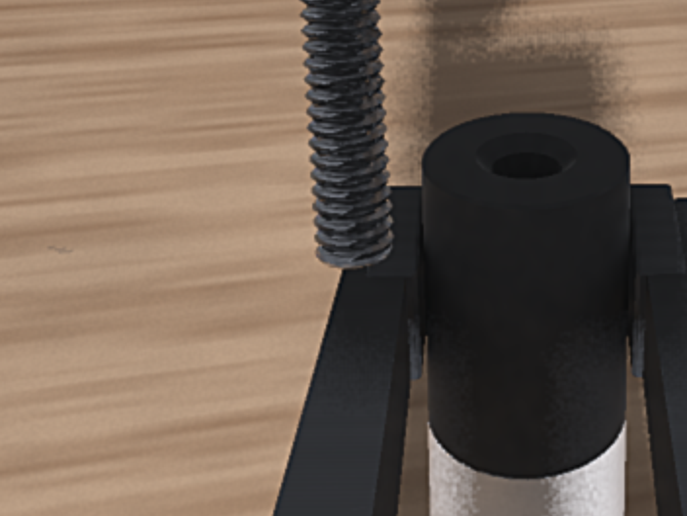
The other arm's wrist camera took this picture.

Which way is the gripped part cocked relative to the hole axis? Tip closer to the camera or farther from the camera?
Closer
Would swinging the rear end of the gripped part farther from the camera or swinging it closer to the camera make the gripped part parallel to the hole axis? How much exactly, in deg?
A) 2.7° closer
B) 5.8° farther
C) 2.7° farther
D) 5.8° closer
D
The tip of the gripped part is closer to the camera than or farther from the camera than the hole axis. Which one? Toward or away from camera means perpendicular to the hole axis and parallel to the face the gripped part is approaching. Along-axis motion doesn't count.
Closer
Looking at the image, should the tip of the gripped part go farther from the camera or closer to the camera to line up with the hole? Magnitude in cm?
Farther, 2.29 cm
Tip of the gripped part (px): [354, 252]
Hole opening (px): [526, 154]
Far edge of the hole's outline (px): [523, 138]
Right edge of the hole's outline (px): [561, 153]
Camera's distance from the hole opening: 14.9 cm
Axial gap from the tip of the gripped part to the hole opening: 0.13 cm
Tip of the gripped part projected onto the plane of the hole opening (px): [355, 264]
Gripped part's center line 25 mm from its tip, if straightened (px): [345, 19]
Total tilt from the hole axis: 6.0°
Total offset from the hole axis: 2.98 cm
